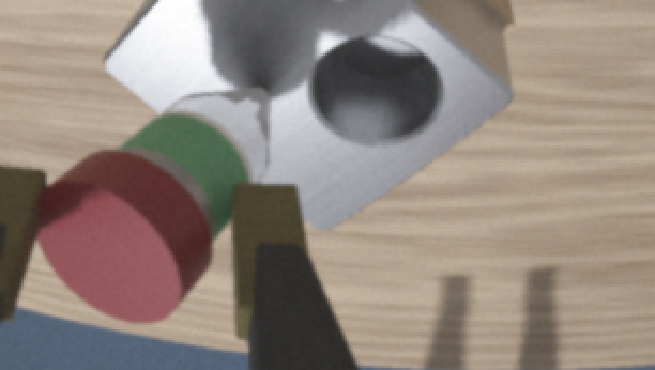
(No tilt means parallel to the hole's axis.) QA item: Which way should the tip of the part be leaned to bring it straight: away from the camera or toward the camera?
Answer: The tip should be leaned 6.1° toward the camera.

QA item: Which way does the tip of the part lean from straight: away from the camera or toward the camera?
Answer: The tip leans 6.1° away from the camera.

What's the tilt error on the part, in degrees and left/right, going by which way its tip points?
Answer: 13.5° right

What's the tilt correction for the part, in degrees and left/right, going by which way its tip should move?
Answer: 13.5° left

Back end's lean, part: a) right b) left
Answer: b

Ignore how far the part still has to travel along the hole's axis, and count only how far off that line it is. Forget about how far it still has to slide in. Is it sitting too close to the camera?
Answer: No

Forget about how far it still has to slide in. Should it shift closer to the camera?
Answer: Yes

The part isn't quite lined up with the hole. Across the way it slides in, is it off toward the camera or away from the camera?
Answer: away

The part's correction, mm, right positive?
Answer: 22.7 mm

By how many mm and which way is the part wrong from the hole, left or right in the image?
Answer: 22.7 mm left
